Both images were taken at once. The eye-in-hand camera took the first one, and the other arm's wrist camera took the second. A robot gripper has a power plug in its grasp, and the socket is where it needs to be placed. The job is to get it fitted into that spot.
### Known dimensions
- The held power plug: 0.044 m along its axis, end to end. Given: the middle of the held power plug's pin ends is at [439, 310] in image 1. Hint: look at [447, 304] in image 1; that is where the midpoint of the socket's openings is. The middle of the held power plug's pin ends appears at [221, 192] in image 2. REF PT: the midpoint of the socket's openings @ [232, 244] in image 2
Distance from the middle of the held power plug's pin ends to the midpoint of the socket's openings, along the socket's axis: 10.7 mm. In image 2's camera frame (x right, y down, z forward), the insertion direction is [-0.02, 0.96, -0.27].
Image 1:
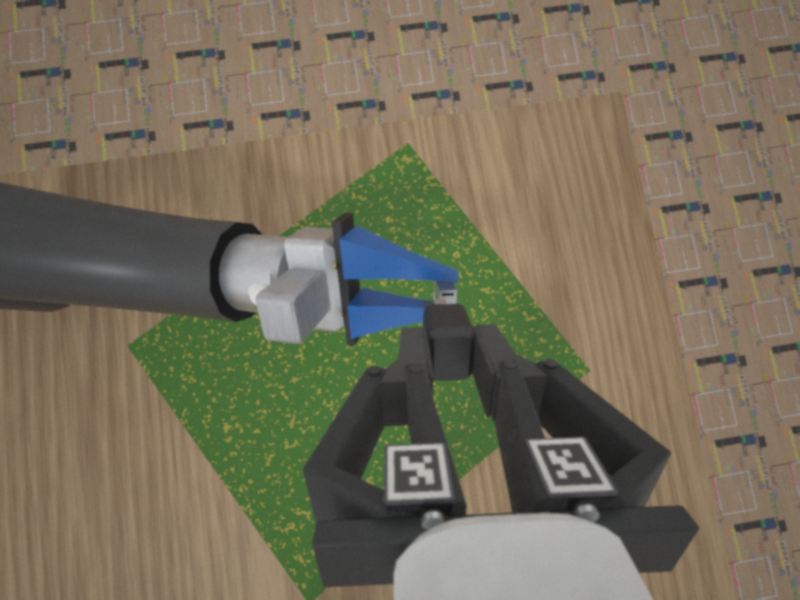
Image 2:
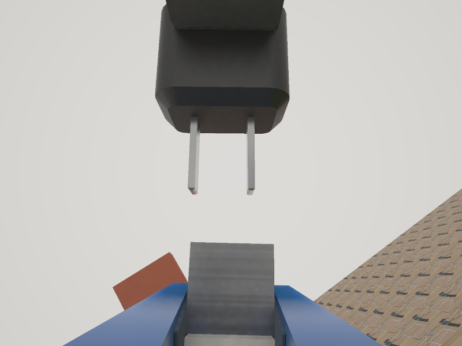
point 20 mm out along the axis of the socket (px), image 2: [234, 161]
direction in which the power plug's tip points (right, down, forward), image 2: [-0.01, 0.97, -0.26]
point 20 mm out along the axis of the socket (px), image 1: [453, 322]

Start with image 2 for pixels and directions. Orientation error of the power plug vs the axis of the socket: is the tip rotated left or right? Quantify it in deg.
right, 1.0°

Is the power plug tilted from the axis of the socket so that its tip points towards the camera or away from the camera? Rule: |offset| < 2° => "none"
none

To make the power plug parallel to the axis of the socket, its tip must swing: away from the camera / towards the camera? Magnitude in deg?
towards, 1.0°

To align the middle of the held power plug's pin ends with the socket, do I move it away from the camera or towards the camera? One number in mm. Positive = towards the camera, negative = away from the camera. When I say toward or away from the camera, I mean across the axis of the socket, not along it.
-6.5
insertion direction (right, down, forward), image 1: [-0.04, -0.48, 0.88]

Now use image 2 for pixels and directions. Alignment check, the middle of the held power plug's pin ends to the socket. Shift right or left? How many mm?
right, 2.7 mm

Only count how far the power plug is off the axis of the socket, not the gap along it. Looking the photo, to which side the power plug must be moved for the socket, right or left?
Right
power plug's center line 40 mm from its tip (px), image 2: [224, 36]
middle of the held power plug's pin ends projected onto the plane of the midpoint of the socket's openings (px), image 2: [219, 242]
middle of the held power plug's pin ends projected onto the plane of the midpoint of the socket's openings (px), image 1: [436, 300]

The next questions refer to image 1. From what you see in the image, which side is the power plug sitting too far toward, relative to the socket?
The left

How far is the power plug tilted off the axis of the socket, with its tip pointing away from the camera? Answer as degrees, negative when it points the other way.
1.3
